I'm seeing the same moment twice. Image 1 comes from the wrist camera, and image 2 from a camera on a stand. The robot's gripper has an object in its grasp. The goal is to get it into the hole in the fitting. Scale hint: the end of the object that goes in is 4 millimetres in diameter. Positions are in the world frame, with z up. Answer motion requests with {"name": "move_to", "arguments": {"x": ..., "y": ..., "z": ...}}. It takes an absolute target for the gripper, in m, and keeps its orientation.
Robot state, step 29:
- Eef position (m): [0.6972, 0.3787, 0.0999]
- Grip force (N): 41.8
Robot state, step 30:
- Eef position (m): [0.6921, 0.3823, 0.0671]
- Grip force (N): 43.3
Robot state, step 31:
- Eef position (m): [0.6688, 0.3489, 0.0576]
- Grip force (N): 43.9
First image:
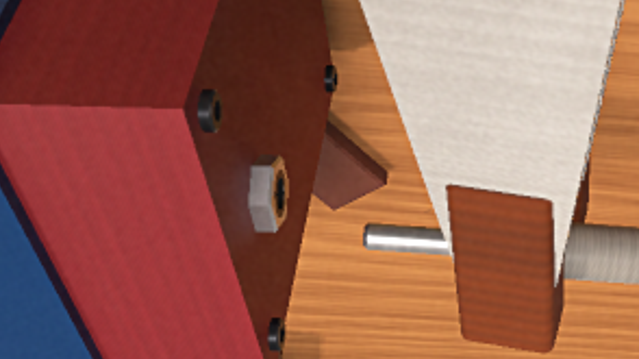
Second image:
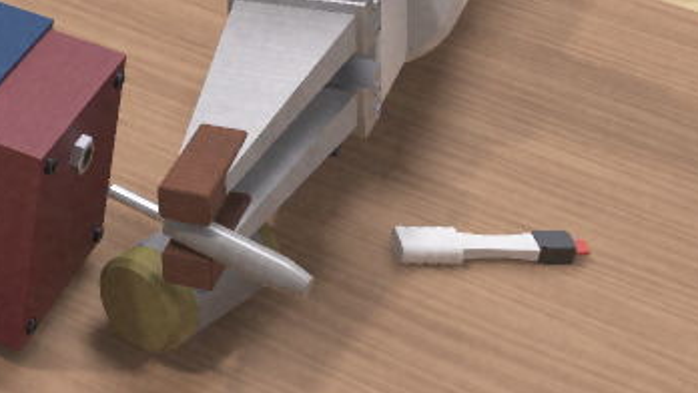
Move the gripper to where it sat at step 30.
{"name": "move_to", "arguments": {"x": 0.6921, "y": 0.3823, "z": 0.0671}}
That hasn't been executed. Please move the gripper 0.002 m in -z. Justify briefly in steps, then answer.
Now at [0.6688, 0.3489, 0.0576]
Move by [0.0000, 0.0000, -0.0020]
x: 0.6688 + 0.0000 = 0.6688
y: 0.3489 + 0.0000 = 0.3489
z: 0.0576 - 0.0020 = 0.0556
=> {"name": "move_to", "arguments": {"x": 0.6688, "y": 0.3489, "z": 0.0556}}
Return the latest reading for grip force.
43.9 N
